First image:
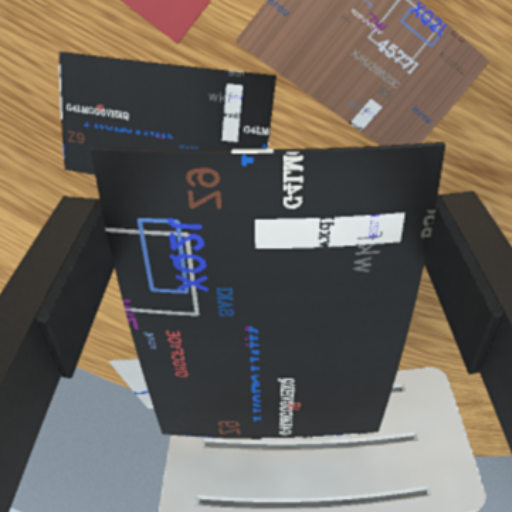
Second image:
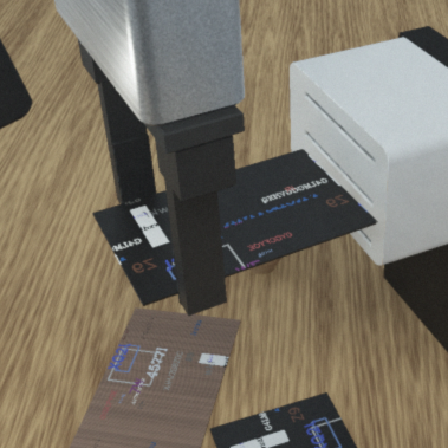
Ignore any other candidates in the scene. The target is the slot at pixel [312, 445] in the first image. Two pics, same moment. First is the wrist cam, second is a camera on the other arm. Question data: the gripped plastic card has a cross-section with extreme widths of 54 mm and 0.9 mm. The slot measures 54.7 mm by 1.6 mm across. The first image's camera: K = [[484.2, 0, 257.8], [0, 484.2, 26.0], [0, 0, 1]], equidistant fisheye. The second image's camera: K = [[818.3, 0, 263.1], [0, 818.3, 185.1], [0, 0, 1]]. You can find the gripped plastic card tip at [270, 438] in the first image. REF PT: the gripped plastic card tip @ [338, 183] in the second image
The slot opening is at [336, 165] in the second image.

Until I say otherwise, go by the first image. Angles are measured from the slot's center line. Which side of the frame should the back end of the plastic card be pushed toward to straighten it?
Right
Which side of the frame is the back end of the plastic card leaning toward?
Left
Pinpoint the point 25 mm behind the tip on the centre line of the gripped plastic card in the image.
[270, 388]
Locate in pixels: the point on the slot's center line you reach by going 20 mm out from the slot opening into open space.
[321, 409]
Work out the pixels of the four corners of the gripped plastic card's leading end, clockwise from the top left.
[168, 432], [372, 430], [373, 433], [167, 435]
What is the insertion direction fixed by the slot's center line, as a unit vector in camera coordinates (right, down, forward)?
[-0.03, 0.97, 0.24]
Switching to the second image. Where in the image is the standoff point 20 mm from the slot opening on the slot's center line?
[288, 179]
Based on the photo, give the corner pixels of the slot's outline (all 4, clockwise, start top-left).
[306, 131], [371, 200], [371, 204], [306, 135]
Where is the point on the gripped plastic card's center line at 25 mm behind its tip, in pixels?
[278, 203]
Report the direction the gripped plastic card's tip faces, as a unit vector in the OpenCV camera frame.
[0.89, -0.28, 0.34]
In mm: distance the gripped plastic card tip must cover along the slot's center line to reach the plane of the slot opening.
5.0 mm
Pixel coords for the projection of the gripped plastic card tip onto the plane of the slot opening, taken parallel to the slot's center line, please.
[350, 180]
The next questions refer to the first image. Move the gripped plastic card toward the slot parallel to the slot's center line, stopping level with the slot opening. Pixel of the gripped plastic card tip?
[269, 446]
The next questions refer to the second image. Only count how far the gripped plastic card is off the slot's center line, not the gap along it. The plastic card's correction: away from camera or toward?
Away from the camera.
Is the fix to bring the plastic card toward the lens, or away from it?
Away from the lens, 8.7 mm.
